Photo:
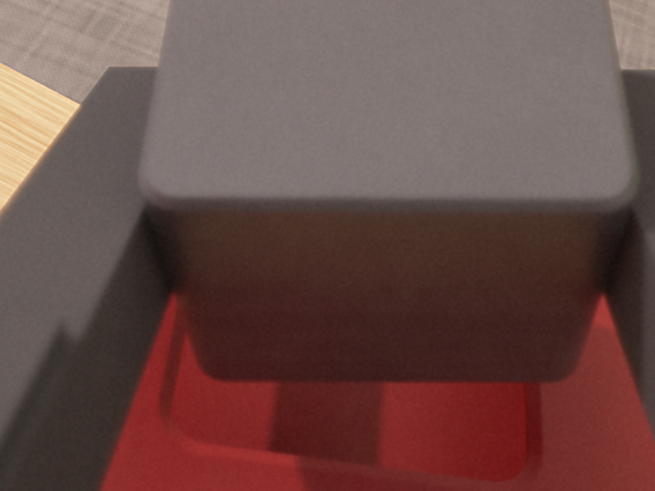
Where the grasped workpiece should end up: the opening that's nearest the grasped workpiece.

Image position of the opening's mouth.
(365, 295)
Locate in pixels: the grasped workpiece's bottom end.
(388, 216)
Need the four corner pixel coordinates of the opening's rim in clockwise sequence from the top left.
(223, 135), (520, 185), (532, 484), (166, 435)
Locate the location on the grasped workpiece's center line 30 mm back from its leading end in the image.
(389, 57)
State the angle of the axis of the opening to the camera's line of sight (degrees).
31.0°
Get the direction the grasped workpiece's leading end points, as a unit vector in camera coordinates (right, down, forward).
[-0.01, 0.64, 0.77]
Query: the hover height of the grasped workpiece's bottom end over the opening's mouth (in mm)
16 mm
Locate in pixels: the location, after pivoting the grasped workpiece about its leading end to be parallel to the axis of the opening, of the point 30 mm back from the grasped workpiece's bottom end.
(452, 55)
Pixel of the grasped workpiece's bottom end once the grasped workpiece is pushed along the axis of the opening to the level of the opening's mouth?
(362, 282)
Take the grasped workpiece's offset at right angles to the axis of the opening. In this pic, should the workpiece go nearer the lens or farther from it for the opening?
Nearer
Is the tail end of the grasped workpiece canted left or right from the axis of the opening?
left
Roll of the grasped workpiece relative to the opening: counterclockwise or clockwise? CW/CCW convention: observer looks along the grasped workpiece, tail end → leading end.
counterclockwise
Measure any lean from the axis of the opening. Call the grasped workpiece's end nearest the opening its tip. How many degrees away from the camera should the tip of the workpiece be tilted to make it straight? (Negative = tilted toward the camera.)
-5.6°
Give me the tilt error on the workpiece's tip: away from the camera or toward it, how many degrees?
Away from the camera, 5.6°
